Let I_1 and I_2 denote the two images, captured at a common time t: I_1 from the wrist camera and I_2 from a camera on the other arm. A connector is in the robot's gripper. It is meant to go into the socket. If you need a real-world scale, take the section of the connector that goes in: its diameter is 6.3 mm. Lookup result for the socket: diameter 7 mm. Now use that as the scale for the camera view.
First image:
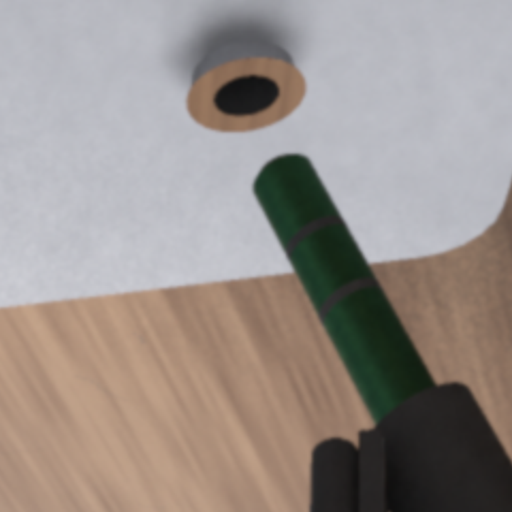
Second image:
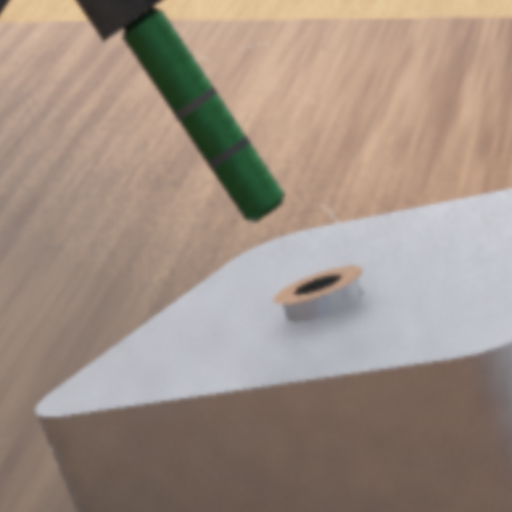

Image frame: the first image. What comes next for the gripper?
Tilt the connector's rear end 16 deg left, pivoting on its leading end. Shift the connector 2.0 mm left and 2.8 mm away from the camera. Then push it straight in.
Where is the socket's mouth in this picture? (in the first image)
(246,95)
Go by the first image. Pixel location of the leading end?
(278,169)
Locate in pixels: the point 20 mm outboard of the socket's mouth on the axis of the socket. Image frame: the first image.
(272,261)
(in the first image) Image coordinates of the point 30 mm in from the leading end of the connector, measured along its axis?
(416,424)
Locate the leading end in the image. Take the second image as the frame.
(269,212)
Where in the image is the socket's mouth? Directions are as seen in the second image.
(317,284)
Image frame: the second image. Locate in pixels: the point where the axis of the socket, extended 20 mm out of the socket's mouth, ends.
(268,143)
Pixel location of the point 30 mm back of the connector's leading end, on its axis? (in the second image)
(138,17)
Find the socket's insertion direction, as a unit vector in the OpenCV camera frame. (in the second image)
[0.32, 0.88, 0.34]
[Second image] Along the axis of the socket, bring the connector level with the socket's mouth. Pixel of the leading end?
(298,295)
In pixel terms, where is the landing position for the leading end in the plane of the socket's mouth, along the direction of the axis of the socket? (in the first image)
(262,76)
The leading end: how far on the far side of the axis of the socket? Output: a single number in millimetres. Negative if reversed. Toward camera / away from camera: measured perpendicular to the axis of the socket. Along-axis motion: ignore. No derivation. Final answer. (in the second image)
-1.7
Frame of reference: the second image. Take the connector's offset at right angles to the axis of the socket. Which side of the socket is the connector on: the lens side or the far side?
the lens side
